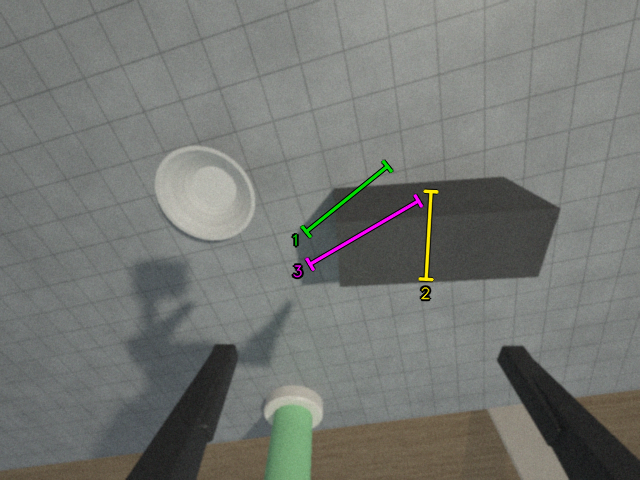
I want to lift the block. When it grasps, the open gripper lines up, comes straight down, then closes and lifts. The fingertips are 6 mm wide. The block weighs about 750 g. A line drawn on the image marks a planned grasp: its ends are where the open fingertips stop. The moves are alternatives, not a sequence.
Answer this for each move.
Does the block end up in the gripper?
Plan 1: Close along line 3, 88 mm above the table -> No
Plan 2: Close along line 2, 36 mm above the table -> Yes
